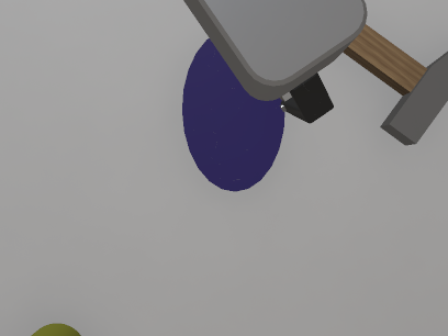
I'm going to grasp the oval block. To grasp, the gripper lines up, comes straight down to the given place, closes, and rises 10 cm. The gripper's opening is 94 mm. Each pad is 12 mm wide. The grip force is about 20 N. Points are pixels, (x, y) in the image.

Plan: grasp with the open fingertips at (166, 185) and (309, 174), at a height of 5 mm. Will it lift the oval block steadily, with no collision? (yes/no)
no
